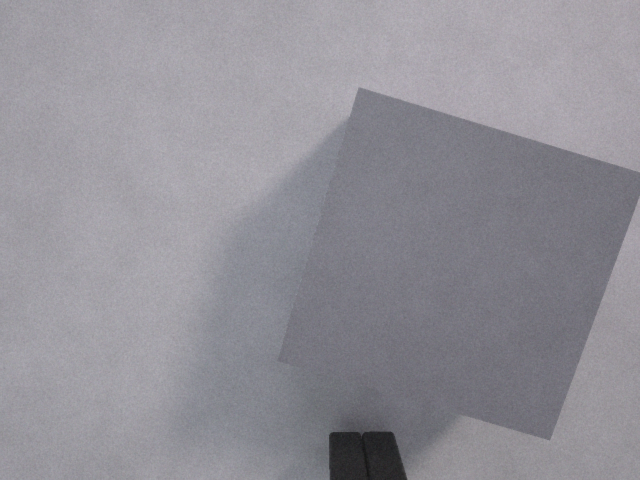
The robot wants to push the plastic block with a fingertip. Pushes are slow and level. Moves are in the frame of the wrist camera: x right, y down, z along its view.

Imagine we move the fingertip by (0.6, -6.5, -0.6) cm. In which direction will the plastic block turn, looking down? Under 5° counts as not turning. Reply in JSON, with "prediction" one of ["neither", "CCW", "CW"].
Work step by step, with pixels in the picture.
The push goes from (361, 459) to (384, 236).
In the picture, it goes mostly up.
The center of mass is at (438, 260). Projected to the push's height, it's at (428, 254).
The push's line passes left of the center of mass.
Pushing up, left of the center of mass, turns it clockwise.
Answer: {"prediction": "CW"}

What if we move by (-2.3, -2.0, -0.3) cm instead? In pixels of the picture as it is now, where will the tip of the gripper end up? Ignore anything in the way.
(283, 394)
